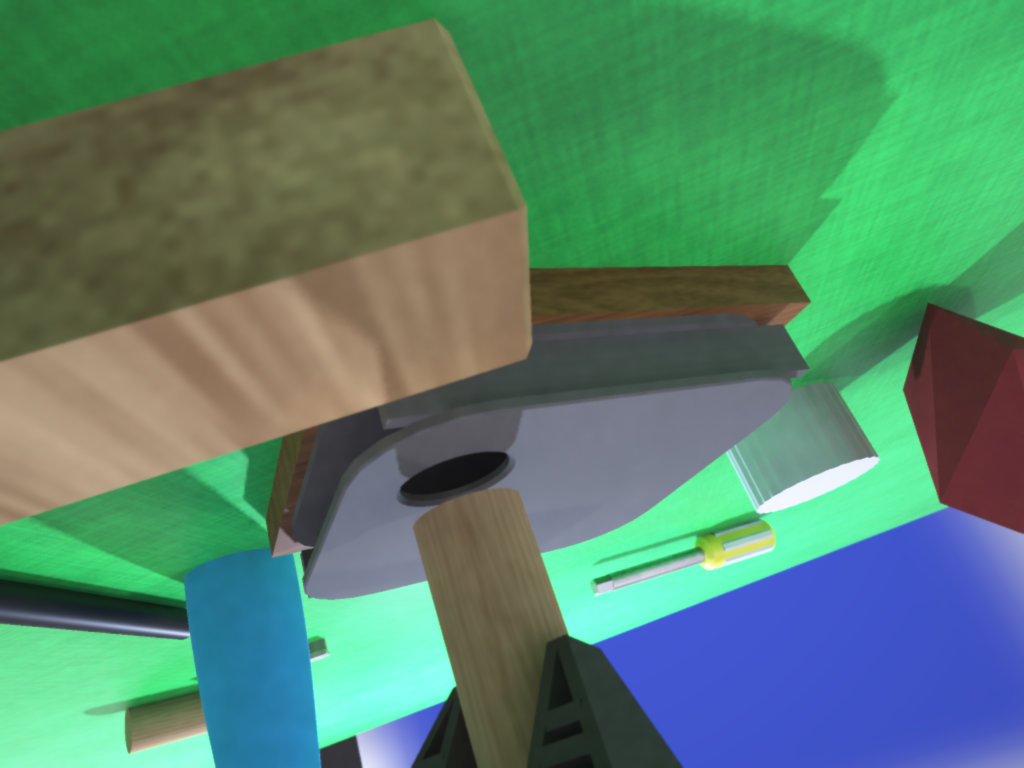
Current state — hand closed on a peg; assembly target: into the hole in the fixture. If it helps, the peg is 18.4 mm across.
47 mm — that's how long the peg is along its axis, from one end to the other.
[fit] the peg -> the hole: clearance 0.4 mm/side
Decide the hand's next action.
It's lined up and straight, so slide it straight in.
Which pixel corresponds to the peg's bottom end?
[467, 512]
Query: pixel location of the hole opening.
[457, 480]
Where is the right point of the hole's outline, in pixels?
[510, 462]
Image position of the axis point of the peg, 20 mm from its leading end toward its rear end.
[505, 634]
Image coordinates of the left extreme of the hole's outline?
[402, 498]
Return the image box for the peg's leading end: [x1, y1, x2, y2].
[413, 487, 520, 534]
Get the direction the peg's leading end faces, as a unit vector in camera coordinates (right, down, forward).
[-0.32, -0.84, 0.43]
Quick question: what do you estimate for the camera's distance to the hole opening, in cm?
11.7 cm
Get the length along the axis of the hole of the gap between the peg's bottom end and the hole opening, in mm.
6
